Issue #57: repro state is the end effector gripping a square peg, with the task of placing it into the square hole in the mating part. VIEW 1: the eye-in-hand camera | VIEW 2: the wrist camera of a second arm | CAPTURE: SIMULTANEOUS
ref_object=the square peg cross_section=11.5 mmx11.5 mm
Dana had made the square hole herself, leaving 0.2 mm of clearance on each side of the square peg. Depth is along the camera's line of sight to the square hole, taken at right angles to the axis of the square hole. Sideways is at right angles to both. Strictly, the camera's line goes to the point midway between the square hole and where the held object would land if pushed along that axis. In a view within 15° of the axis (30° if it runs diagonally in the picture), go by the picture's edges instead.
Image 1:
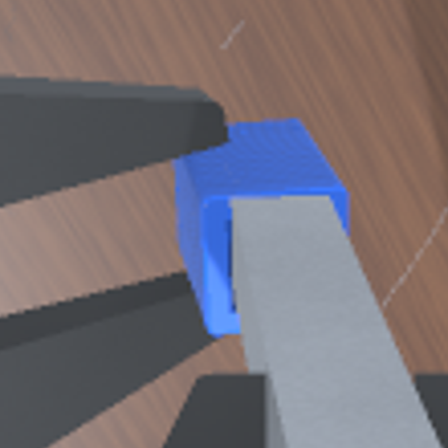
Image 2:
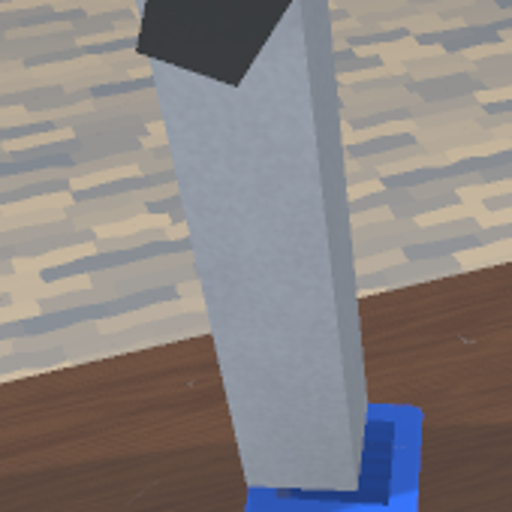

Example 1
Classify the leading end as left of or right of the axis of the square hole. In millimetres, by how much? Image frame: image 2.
Left, 3 mm
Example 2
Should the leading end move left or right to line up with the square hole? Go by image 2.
Right
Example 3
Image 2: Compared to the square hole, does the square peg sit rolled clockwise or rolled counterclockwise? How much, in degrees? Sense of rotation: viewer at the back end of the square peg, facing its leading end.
Clockwise, 1°
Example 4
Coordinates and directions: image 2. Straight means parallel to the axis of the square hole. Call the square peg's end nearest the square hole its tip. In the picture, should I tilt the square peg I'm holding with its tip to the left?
Yes
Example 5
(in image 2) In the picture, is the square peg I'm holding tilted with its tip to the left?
No
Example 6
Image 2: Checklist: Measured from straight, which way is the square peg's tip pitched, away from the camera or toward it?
The tip is pitched 4° away from the camera.
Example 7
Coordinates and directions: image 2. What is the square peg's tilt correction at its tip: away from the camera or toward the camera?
The tip needs 4° toward the camera.
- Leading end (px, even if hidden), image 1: [280, 242]
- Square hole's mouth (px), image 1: [277, 262]
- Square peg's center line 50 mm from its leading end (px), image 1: [323, 385]
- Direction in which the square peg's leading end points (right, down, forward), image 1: [-0.07, -0.28, 0.96]
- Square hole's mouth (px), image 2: [336, 458]
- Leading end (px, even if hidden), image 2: [308, 446]
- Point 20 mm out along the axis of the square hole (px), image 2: [337, 320]
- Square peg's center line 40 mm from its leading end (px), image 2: [262, 153]
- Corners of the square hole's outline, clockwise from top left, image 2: [287, 414], [395, 421], [388, 505], [275, 497]
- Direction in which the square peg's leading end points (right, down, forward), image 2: [0.11, 0.59, 0.80]
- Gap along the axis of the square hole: 1 mm
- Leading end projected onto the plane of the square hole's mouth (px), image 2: [308, 455]
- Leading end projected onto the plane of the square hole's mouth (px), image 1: [278, 239]
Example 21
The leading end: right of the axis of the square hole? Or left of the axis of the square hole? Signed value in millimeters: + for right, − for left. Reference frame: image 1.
1
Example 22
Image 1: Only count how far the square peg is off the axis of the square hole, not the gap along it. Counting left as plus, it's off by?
-1 mm
